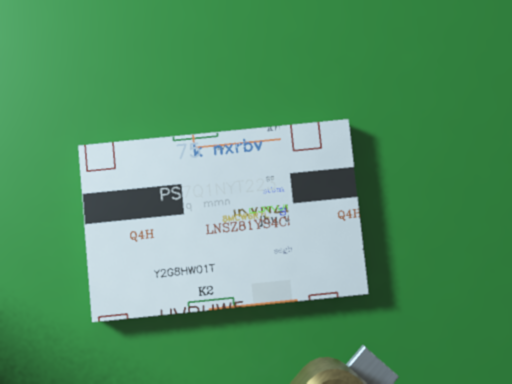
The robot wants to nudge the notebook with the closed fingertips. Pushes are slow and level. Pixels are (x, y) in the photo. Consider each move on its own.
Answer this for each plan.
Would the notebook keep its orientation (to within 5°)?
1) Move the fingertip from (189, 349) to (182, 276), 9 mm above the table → No.
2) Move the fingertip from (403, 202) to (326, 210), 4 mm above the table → Yes.
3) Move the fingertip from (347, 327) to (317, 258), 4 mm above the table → No.
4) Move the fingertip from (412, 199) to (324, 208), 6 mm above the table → Yes.
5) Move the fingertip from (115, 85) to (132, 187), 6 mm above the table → No.
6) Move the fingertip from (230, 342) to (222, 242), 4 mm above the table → Yes.
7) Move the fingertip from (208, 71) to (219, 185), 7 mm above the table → Yes.
